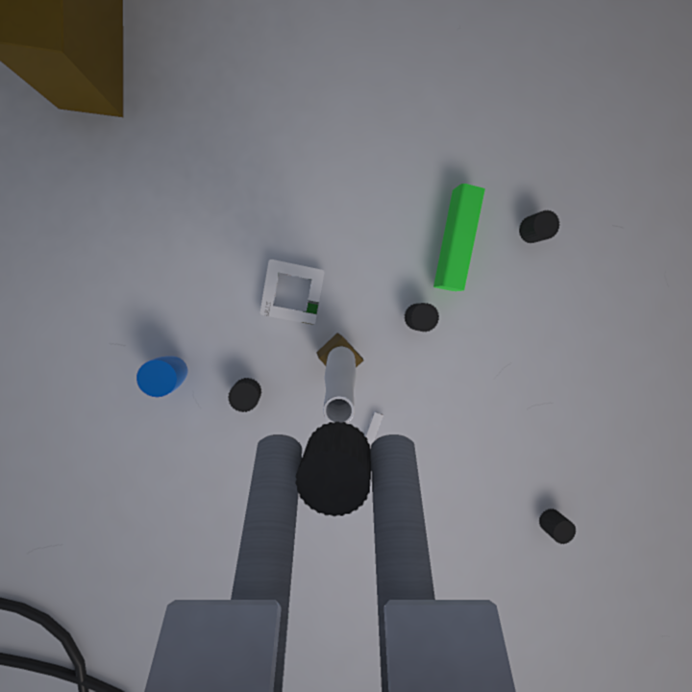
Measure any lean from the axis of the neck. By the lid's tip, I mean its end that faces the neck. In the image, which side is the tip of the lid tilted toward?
Right

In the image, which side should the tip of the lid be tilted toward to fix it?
Left

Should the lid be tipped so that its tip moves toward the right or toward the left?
Its tip should move toward the left.

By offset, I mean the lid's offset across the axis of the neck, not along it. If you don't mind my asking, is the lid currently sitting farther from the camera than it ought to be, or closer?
closer

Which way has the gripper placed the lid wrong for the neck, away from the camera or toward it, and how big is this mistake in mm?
Toward the camera, 3.3 mm.

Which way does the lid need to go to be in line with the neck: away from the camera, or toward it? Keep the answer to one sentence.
It needs to go away from the camera.
